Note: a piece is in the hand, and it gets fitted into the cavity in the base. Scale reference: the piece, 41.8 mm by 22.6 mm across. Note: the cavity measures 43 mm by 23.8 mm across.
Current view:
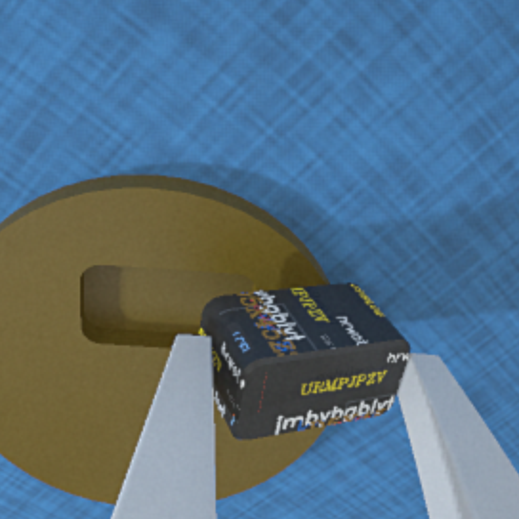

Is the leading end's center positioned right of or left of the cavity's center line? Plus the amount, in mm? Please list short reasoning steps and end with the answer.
Leading end at [279, 326], cavity at [166, 310]
Gap along the axis ≈ 6.6 mm
Pushed straight in, it lands at [277, 310]
Its miss has a component of 110.5 px right
Scale that way ≈ 4.04 px/mm
Offset = 110.5 / 4.04 = 27.4 mm
Answer: 27.4 mm right

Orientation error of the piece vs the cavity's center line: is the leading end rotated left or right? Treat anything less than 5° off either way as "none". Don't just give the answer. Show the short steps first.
Leading end at [279, 326]
20 mm back along its center line: [315, 377]
If it were straight, that would be at [287, 379]
The difference has a component of 28.7 px right
At about 4.5 px/mm, that's 28.7 / 4.5 = 6.4 mm
Its tail end leans asin(6.4 / 20) = 19° that way, so its leading end points left
Answer: Left

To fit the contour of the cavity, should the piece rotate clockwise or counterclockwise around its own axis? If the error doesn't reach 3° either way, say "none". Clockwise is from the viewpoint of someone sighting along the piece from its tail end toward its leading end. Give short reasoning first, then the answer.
Across its leading end, its midline runs from [201, 335] to [350, 317]
Matched to the cavity, that would run from [201, 335] to [350, 317]
So it's rolled about 0°
Answer: none
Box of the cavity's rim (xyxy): [79, 263, 259, 354]
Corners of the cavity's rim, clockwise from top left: [79, 263], [259, 275], [246, 354], [81, 342]
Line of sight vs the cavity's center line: 34°
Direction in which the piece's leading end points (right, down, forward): [-0.27, -0.64, 0.72]
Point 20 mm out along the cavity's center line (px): [163, 360]
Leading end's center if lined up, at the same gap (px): [165, 325]
